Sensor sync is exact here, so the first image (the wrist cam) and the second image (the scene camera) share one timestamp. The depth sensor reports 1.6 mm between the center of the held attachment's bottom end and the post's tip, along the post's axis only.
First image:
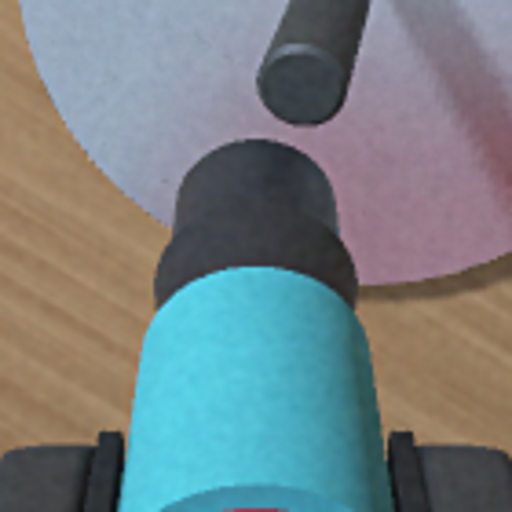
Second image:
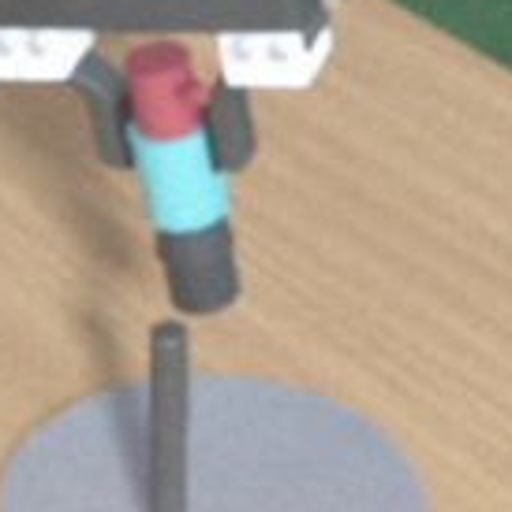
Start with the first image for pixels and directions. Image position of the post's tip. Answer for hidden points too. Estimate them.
(300,88)
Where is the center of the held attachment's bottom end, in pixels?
(255,209)
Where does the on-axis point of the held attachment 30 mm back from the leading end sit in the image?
(255,422)
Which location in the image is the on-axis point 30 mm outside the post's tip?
(236,270)
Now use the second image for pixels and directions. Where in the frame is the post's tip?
(168,329)
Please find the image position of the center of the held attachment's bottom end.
(205,295)
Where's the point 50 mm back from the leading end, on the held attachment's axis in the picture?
(165,104)
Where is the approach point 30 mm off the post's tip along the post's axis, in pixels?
(168,219)
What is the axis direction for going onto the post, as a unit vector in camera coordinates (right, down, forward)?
[0.03, 0.80, 0.59]
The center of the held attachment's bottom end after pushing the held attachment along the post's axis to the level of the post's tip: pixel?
(205,301)
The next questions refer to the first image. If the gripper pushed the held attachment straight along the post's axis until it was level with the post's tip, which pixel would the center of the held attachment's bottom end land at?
(258,201)
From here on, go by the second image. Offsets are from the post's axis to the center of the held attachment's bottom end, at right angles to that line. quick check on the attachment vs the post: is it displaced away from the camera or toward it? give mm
away from the camera, 11 mm
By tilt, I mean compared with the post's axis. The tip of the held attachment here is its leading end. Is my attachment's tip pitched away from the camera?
No.
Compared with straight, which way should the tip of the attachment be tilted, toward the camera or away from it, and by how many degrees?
Away from the camera, 3°
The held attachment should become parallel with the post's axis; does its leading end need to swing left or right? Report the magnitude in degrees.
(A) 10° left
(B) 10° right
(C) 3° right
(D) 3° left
A
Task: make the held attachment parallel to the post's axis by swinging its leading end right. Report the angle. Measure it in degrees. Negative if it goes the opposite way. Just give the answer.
-10
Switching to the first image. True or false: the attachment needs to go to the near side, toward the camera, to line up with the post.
True
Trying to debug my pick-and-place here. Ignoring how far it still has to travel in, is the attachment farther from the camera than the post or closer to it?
Farther
